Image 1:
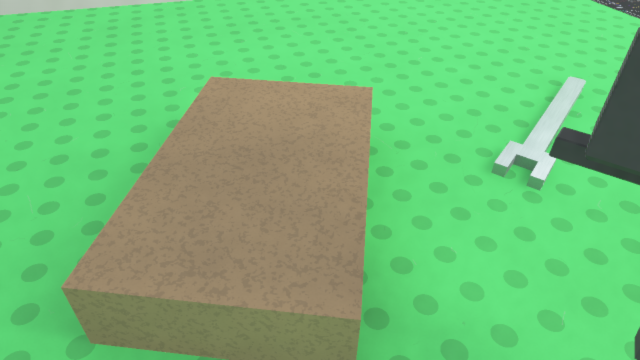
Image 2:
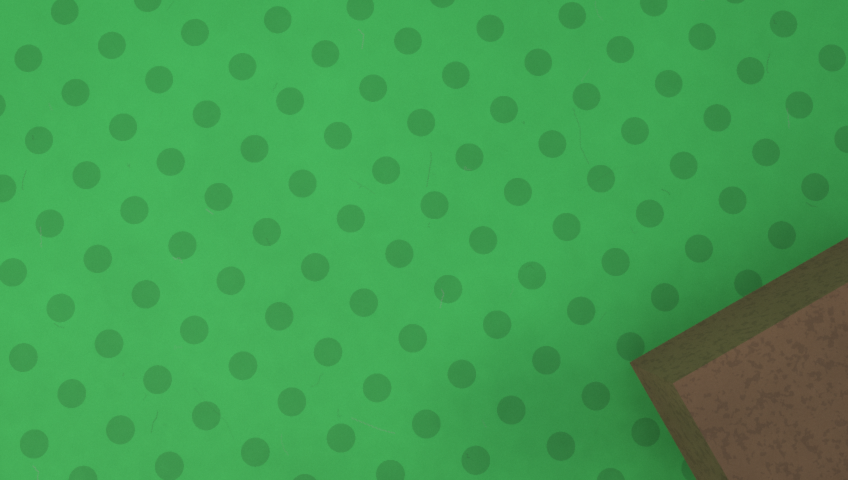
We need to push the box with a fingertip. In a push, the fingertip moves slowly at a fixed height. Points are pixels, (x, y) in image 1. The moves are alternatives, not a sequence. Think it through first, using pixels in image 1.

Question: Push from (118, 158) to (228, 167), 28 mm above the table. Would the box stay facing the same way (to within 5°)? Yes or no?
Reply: Center of mass: (263, 186)
Looking along the push, its line passes 1 mm left of the center of mass.
That leaves almost no lever to turn it.
Answer: Yes

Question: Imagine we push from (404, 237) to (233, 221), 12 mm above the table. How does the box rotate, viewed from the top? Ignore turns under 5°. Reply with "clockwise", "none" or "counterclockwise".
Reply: Center of mass: (263, 186)
Looking along the push, its line passes 23 mm left of the center of mass.
Pushing on the left turns it clockwise.
Answer: clockwise

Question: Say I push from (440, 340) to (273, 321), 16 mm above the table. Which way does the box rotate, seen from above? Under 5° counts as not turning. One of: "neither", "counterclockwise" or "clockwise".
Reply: Center of mass: (263, 186)
Looking along the push, its line passes 79 mm left of the center of mass.
Pushing on the left turns it clockwise.
Answer: clockwise
